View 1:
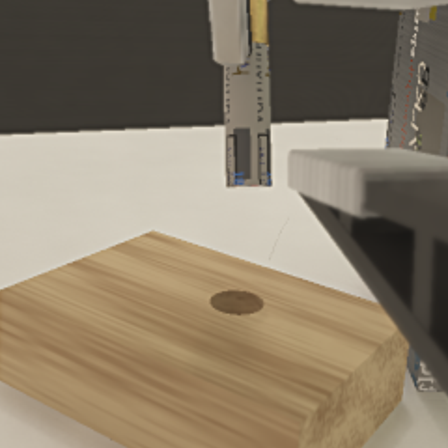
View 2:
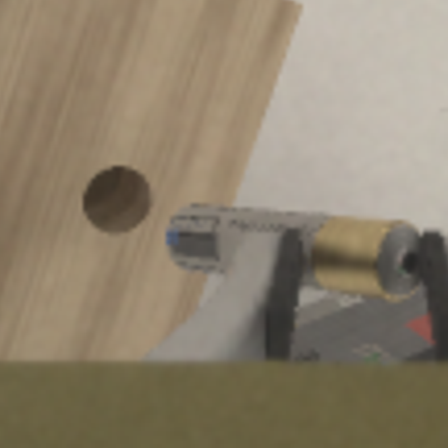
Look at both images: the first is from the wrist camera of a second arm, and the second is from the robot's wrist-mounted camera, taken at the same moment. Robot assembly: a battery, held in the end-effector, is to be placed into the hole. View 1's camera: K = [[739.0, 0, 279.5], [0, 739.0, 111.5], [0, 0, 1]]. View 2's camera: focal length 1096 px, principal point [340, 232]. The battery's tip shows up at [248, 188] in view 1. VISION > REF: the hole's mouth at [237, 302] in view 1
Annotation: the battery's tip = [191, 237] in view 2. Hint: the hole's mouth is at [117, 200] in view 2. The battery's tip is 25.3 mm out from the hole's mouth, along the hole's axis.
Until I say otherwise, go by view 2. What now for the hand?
Swing the battery's rear end 20° left and 9° down in the image, pivoting on its tip. Shift the battery 0.50 cm left. Then push it straight in.
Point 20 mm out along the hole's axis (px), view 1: [243, 217]
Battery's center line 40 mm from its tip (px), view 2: [379, 258]
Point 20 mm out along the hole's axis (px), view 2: [151, 232]
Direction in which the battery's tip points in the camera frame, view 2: [-0.71, -0.07, 0.70]
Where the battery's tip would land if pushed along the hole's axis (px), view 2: [145, 196]
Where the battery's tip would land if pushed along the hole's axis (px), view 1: [241, 293]
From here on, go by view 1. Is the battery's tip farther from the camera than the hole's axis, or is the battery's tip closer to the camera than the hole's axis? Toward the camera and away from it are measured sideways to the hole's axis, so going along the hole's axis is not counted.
Farther
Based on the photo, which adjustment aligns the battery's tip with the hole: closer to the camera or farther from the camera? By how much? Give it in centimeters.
Closer, 0.49 cm
